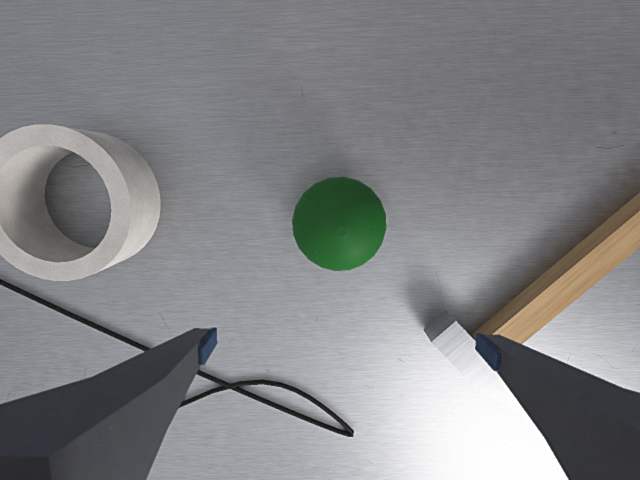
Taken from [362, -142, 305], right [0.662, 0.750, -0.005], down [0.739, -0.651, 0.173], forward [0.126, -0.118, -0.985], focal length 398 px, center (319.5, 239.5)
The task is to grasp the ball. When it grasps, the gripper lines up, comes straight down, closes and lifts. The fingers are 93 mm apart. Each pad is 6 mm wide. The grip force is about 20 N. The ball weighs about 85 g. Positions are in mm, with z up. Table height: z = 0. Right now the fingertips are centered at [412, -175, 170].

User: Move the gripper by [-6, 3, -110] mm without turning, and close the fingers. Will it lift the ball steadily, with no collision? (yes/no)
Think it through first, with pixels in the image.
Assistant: Open fingertips: [259, 253] and [407, 256]
Their height above the table: 60 mm
Way in: clear.
The fingers overlap it by 2 mm from their tips.
They meet a corner or a slope.
That's too steep for friction to hold.
Answer: no

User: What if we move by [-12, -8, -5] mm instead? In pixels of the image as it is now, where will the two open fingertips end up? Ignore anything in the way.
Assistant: [182, 320] and [432, 325]

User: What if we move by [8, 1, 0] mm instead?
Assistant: [235, 349] and [491, 355]
